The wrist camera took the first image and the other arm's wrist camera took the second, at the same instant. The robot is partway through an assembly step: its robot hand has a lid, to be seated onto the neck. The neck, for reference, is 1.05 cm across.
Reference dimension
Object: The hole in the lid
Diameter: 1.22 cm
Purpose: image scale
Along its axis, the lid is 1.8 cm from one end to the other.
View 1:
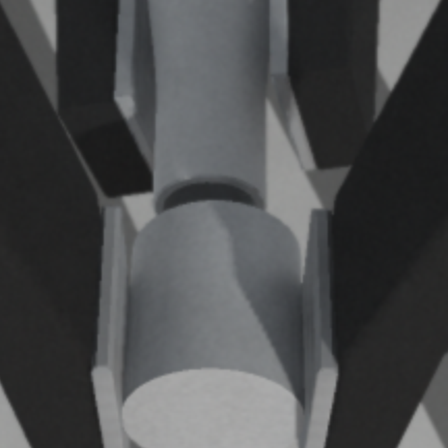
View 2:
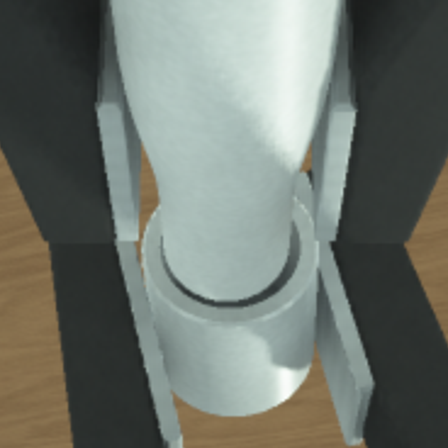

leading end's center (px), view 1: (216, 254)
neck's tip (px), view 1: (210, 209)
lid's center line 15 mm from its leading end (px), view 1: (213, 390)
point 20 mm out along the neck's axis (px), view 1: (207, 405)
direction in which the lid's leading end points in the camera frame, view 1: [0.01, -0.83, 0.56]
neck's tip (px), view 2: (226, 242)
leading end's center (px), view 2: (230, 245)
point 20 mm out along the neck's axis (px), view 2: (226, 325)
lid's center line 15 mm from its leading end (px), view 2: (233, 327)
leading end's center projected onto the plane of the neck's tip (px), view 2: (230, 226)
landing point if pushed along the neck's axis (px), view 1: (217, 217)
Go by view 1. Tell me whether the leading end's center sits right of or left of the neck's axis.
right
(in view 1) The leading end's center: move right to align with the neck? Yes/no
no
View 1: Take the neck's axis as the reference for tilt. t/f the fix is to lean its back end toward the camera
false
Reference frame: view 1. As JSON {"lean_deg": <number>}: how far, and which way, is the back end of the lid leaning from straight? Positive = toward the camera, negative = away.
{"lean_deg": 8}
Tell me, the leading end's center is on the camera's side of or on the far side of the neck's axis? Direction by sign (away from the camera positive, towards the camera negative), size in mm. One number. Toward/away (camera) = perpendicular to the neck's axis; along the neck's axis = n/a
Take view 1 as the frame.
1.3
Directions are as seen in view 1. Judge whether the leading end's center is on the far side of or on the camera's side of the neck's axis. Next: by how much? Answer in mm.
far side, 1.3 mm
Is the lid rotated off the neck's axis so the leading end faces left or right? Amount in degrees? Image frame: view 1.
right, 1°
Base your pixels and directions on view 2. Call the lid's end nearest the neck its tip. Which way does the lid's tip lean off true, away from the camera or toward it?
Away
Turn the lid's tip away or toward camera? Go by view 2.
toward
